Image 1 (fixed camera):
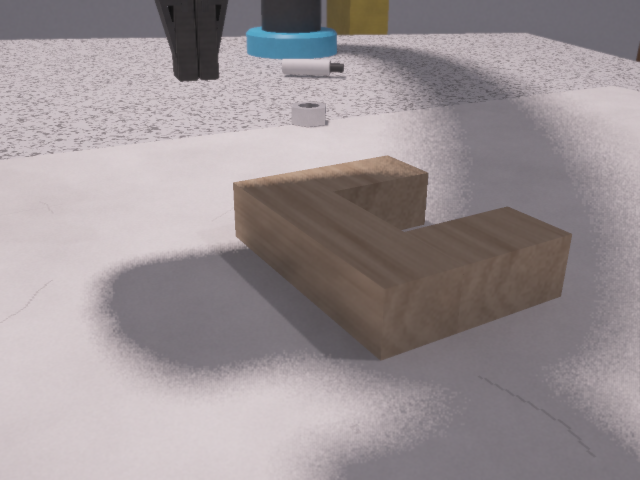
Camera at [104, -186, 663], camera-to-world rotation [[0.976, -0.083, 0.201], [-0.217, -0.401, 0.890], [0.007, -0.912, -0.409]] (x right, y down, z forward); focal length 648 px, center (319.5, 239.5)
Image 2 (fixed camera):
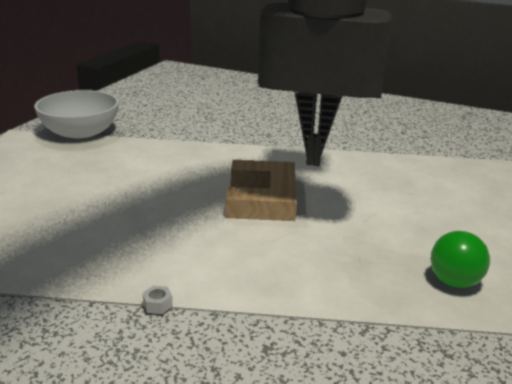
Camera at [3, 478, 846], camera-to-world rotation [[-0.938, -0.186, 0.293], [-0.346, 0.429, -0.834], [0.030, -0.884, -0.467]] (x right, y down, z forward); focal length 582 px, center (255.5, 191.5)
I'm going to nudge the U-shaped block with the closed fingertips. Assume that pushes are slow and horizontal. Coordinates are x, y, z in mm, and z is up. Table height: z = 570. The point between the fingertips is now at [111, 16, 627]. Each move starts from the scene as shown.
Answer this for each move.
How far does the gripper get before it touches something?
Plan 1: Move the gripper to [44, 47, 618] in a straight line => All the way
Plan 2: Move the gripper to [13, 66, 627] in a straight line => All the way
